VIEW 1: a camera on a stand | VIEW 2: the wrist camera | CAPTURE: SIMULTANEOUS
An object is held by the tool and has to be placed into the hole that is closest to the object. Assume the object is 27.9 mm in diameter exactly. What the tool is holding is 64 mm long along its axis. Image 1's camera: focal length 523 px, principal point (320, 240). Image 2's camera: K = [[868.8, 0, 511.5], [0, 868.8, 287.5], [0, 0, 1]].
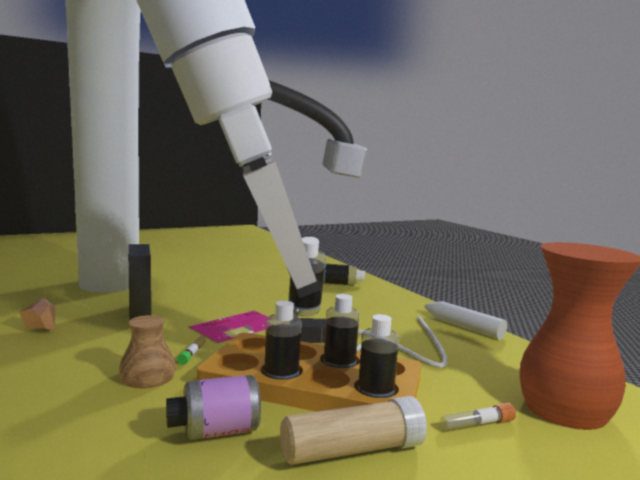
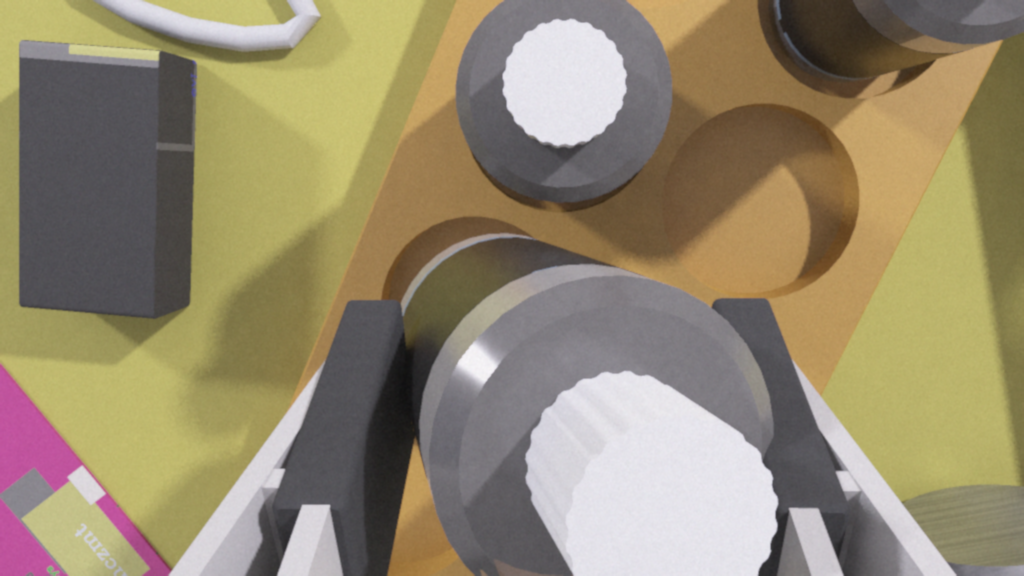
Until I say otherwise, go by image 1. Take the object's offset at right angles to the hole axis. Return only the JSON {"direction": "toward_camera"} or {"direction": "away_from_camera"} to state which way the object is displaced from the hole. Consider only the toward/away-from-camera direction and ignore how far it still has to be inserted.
{"direction": "toward_camera"}
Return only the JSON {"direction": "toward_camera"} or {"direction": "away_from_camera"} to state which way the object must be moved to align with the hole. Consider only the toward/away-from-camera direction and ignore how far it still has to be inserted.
{"direction": "away_from_camera"}
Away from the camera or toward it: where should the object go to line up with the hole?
Away from it
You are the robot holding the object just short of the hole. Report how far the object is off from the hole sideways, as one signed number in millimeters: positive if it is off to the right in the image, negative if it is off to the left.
+4 mm
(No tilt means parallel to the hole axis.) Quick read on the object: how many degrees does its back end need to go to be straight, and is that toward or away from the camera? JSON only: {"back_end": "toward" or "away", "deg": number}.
{"back_end": "away", "deg": 13}
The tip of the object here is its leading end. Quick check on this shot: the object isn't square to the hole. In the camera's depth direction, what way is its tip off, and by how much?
Away from the camera, 13°
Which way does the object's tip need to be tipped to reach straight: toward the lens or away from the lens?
Toward the lens, by 13°.
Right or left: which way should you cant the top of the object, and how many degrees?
Left, 2 degrees
